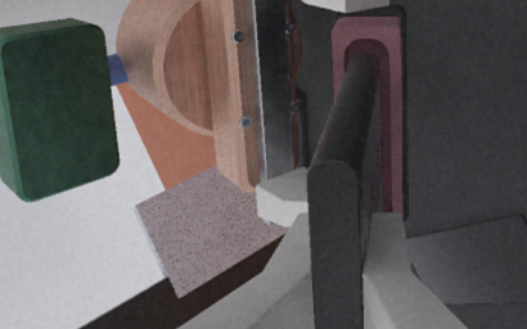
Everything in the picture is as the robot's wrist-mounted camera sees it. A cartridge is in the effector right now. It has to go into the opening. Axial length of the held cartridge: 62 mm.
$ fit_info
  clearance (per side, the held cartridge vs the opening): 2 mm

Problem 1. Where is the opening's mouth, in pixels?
(369, 141)

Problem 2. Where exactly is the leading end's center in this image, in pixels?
(367, 151)

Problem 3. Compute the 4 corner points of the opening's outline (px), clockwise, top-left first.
(343, 38), (389, 38), (392, 235), (350, 235)

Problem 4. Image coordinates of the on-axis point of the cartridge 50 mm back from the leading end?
(346, 267)

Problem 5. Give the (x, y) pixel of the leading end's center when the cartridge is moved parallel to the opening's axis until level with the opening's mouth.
(368, 143)

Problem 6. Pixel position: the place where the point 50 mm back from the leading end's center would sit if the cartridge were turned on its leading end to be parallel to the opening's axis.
(348, 267)

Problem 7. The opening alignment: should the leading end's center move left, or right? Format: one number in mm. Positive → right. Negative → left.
0.0

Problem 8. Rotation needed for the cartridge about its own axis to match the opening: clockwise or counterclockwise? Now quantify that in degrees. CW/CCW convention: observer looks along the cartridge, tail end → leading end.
0.0°

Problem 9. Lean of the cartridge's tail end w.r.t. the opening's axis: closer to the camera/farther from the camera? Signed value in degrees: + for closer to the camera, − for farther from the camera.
-0.2

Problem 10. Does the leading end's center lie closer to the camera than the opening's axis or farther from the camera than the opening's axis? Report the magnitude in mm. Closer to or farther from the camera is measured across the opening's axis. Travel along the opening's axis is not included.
Farther, 0.5 mm
